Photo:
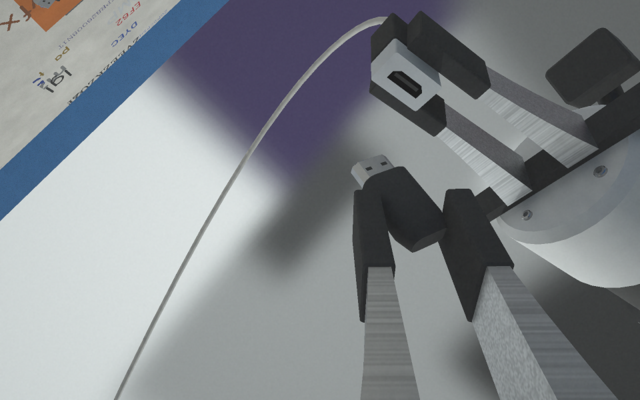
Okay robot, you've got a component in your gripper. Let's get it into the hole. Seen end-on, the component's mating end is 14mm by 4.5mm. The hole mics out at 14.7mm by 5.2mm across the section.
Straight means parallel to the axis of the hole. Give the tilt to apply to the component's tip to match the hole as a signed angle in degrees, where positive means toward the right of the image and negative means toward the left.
+30.8°

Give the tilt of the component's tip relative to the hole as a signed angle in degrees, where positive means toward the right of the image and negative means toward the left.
-30.8°

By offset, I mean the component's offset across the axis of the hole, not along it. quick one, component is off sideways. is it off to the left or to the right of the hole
to the left

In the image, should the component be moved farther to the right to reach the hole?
Yes

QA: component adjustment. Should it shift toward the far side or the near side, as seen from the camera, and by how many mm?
Near side, 12.2 mm

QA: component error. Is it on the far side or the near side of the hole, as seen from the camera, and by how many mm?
Far side, 12.2 mm

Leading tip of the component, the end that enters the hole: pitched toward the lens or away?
Toward the lens

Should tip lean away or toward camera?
away

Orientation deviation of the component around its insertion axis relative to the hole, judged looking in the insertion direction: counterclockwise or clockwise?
counterclockwise

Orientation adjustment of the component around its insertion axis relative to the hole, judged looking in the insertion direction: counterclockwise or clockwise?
clockwise
